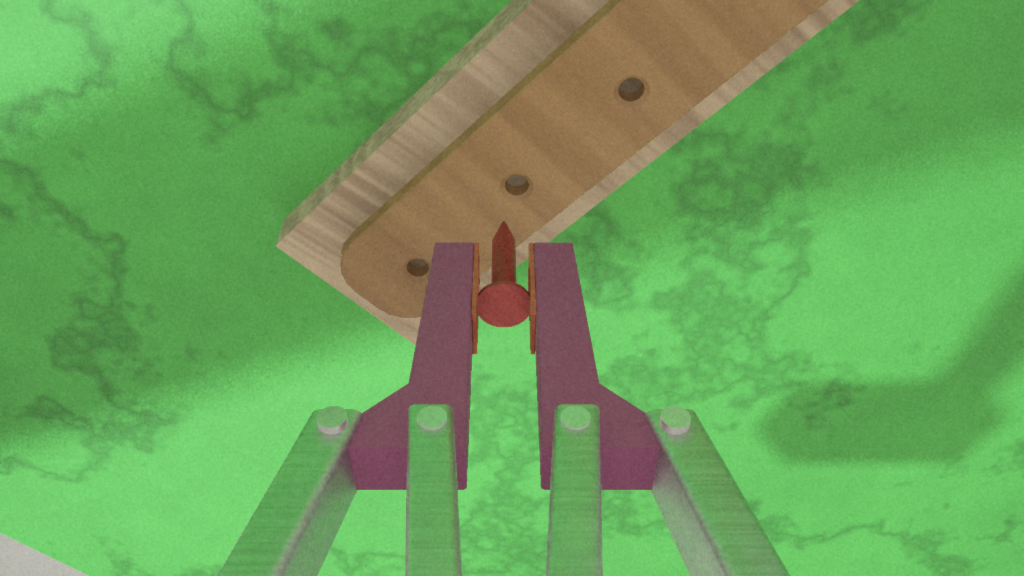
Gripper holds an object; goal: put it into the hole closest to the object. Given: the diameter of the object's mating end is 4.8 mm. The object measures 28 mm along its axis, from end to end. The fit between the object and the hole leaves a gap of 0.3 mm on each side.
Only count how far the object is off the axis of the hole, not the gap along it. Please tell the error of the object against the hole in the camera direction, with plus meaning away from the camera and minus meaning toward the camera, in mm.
+1.1 mm

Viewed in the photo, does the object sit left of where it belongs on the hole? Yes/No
Yes

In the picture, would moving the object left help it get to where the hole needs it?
No
